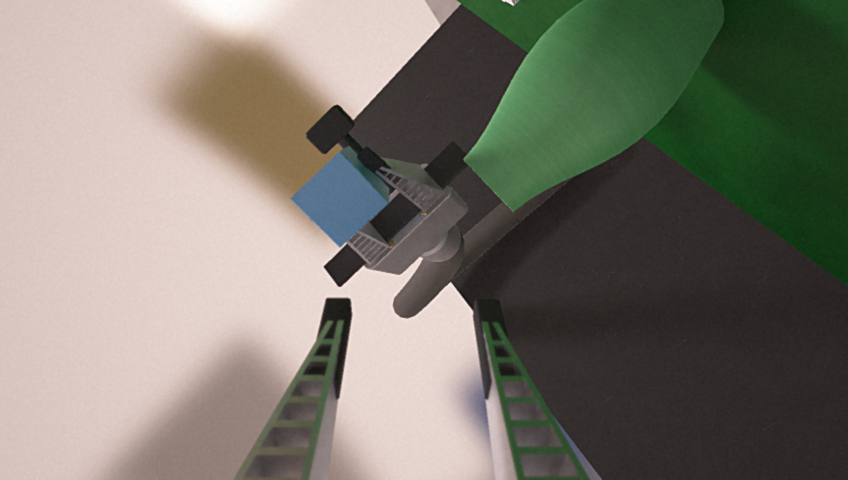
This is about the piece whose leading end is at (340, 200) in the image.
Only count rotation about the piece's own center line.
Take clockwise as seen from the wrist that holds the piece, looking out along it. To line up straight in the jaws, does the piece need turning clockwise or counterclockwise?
Clockwise
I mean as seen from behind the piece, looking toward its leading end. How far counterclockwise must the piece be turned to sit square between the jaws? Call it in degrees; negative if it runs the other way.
-2
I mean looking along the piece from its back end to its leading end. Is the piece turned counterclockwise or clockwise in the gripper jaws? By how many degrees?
Counterclockwise, 2 degrees
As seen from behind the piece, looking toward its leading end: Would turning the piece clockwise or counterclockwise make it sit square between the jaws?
Clockwise
